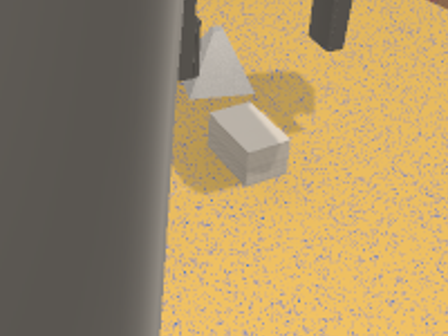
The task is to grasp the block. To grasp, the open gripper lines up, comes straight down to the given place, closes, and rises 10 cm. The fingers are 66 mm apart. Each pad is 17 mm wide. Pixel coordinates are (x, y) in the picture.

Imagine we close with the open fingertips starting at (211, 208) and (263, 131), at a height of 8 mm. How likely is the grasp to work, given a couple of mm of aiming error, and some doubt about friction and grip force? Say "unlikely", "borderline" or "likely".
unlikely
